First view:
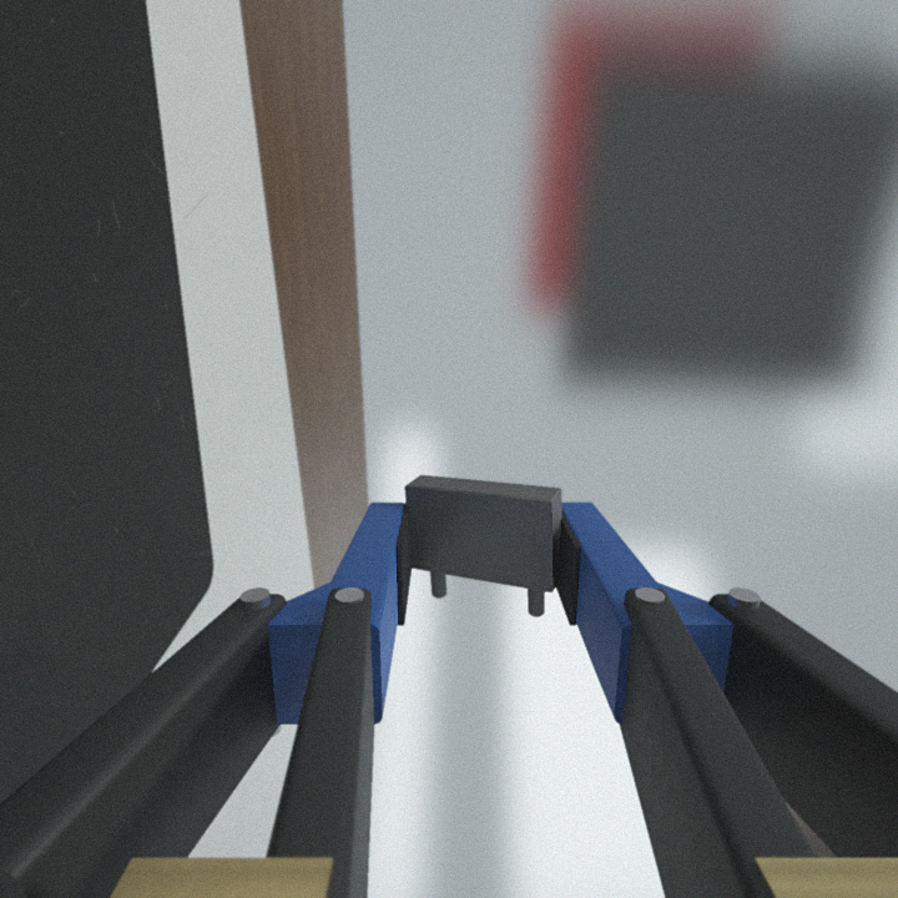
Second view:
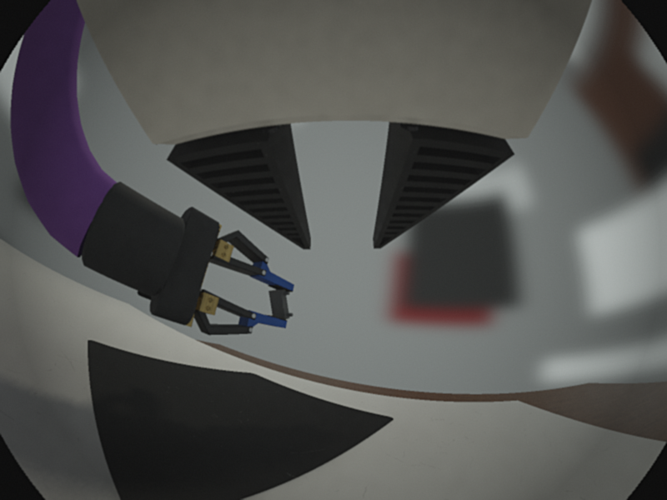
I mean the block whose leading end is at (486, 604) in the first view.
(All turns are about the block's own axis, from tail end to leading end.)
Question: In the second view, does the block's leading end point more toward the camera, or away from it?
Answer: toward

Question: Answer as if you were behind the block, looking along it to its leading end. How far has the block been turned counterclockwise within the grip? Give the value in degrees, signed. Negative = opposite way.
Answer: -25
